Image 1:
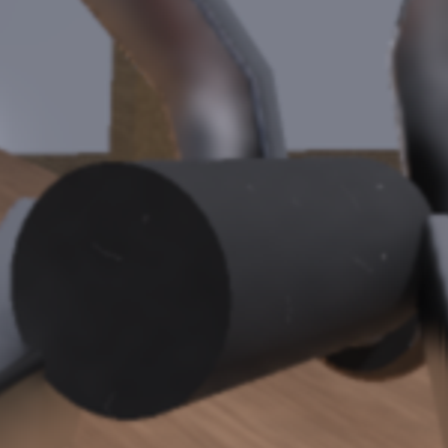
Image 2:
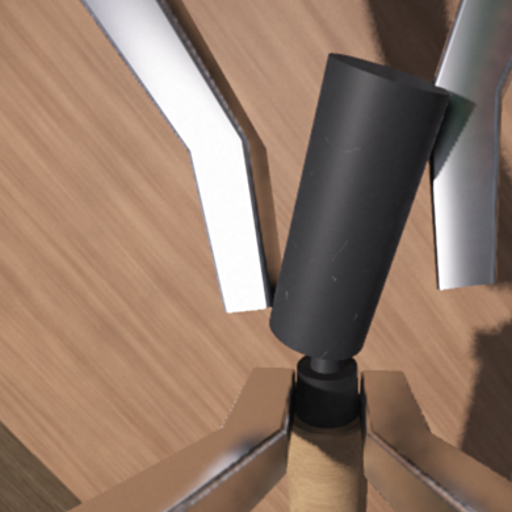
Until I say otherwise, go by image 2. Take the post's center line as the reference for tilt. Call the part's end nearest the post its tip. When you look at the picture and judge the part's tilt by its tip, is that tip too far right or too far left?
The tip is too far left.
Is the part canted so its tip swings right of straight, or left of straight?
Left
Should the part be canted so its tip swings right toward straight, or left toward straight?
Right
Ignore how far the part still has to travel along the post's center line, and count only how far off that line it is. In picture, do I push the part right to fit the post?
Yes
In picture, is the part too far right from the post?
No
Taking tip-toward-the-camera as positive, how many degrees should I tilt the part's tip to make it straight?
3 degrees
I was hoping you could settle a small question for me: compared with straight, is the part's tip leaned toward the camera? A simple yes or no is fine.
No
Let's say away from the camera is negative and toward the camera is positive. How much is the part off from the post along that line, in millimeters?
+8.4 mm
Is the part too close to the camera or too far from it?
Too close
